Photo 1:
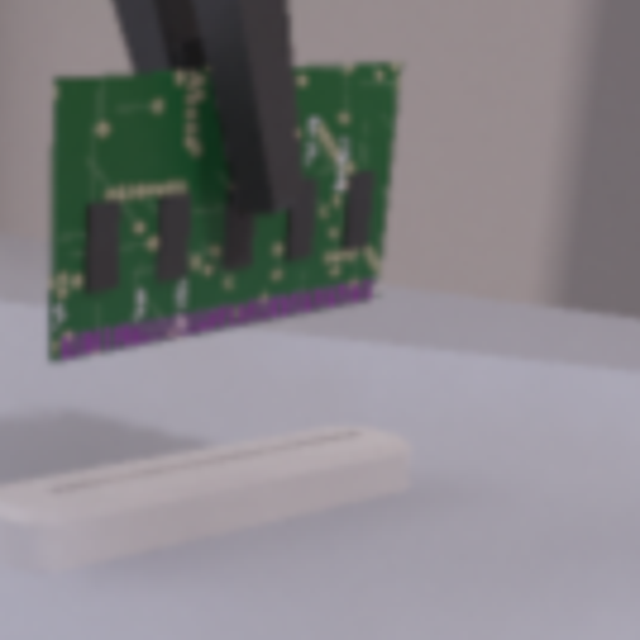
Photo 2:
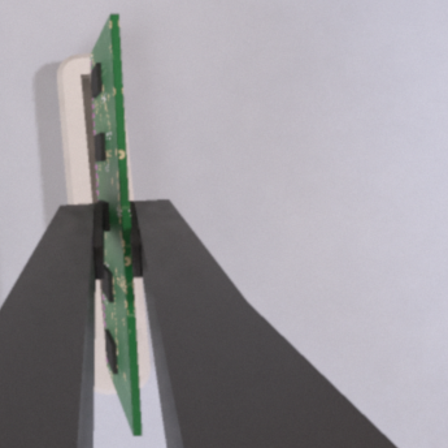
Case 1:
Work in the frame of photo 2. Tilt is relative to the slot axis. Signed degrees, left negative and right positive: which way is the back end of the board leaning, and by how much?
+4°
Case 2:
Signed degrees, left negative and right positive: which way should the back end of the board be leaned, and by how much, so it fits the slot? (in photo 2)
-4°
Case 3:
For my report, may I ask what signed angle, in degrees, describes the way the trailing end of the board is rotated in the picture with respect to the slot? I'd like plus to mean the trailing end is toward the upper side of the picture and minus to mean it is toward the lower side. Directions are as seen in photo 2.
-4°
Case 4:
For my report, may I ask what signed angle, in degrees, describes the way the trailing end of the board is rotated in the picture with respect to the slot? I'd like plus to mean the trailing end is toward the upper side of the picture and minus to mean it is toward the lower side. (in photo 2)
-4°
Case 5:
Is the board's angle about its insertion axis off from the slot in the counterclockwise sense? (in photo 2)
No.
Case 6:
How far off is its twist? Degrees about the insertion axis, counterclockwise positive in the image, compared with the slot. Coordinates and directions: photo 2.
-2
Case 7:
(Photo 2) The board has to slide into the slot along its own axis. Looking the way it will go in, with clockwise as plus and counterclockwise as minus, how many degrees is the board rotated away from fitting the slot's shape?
+2°
